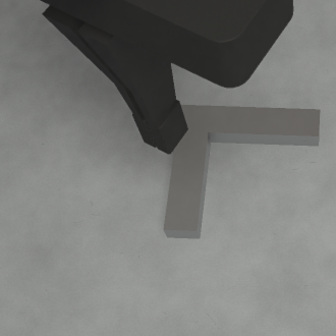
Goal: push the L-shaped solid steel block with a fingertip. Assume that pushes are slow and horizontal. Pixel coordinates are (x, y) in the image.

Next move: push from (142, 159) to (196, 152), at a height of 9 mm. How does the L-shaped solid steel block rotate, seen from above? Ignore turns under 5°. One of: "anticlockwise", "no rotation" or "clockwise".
no rotation
